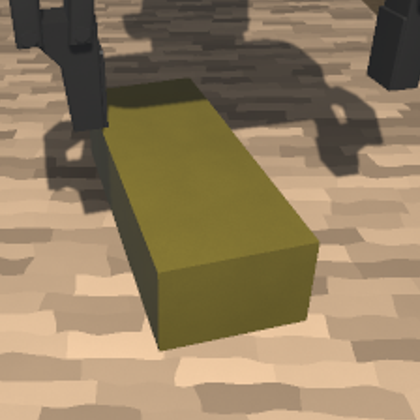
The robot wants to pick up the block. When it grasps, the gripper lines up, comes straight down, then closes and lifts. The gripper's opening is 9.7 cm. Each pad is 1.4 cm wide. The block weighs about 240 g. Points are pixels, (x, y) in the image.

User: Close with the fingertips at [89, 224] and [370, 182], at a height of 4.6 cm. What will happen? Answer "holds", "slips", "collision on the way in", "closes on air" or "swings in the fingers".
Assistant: closes on air
